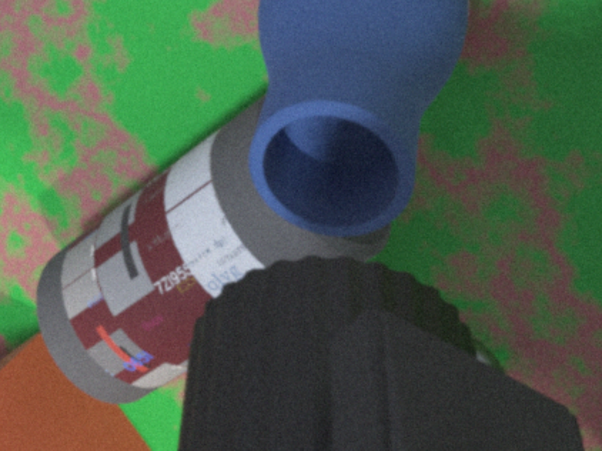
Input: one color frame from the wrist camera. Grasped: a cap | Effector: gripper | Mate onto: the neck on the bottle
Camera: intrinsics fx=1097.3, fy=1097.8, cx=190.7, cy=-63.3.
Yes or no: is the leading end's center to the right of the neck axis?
Yes

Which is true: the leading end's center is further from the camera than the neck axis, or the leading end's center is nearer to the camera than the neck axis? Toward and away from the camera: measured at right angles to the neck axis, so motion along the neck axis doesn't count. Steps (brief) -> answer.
Leading end at [331, 357], neck at [329, 172]
Gap along the axis ≈ 45.3 mm
Pushed straight on, it lands at [365, 140]
Its miss has a component of 38.8 px nearer to the camera
Scale that way ≈ 5.03 px/mm
Offset = 38.8 / 5.03 = 7.7 mm
So: Nearer

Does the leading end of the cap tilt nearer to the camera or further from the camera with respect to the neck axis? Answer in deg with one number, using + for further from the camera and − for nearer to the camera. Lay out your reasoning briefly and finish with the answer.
If it were straight, the cap would be seen about 47° from end-on
It's seen about 51° from end-on
Its back end leans 51 - 47 = 4° further from the camera, so its leading end points nearer to the camera
So: -4

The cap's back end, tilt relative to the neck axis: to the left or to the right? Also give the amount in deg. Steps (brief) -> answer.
Leading end at [331, 357]
10 mm back along its center line: [332, 429]
If it were straight, that would be at [320, 423]
The difference has a component of 12.4 px to the right
At about 8.88 px/mm, that's 12.4 / 8.88 = 1.4 mm
Its back end leans asin(1.4 / 10) = 8° that way, so its leading end points to the left
So: Right, 8 deg

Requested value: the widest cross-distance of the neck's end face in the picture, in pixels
161 px

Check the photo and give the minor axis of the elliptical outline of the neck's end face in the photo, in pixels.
127 px

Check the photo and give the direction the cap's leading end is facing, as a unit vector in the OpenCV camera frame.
[0.10, -0.50, 0.86]
